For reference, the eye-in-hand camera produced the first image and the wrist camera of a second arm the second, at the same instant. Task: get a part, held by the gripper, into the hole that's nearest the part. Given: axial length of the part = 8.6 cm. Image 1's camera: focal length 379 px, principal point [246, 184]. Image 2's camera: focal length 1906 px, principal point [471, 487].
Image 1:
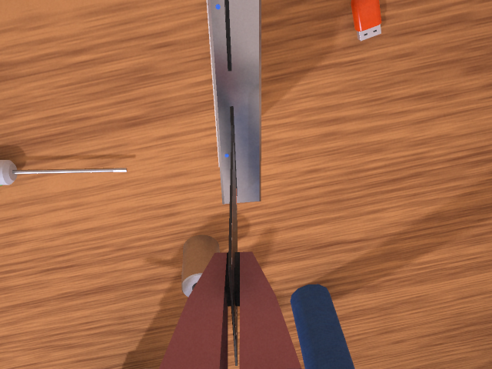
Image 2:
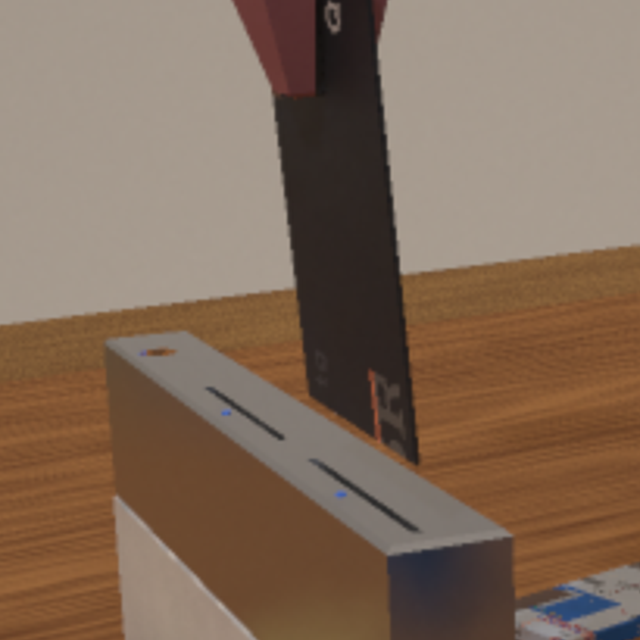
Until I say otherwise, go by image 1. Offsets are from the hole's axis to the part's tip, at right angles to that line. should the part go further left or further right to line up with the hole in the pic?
further right
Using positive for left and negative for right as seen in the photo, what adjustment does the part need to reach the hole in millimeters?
-0.8 mm
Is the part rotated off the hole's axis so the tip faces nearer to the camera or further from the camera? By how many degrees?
1° nearer
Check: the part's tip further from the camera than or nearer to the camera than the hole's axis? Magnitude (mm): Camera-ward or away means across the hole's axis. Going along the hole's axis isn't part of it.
3.1 mm further
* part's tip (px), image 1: [234, 172]
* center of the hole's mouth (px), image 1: [233, 154]
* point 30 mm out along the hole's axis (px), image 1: [238, 187]
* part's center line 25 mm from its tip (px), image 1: [234, 204]
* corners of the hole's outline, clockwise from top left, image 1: [229, 107], [233, 107], [237, 195], [234, 195]
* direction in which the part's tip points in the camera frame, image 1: [-0.02, -0.59, 0.81]
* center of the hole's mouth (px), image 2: [360, 492]
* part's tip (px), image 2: [360, 428]
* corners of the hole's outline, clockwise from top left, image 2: [307, 459], [316, 458], [421, 530], [411, 532]
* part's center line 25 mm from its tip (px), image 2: [345, 290]
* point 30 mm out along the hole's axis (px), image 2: [353, 329]
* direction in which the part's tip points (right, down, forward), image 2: [0.09, 0.95, 0.31]
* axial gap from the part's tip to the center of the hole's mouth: 12.7 mm
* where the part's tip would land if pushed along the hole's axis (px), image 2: [363, 497]
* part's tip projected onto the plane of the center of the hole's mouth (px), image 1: [232, 159]
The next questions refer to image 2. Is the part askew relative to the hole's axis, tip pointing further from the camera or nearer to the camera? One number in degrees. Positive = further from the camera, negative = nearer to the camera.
2
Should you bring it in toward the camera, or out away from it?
Out away from it
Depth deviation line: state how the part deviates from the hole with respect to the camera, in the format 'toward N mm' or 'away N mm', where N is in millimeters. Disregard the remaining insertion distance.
toward 3.2 mm
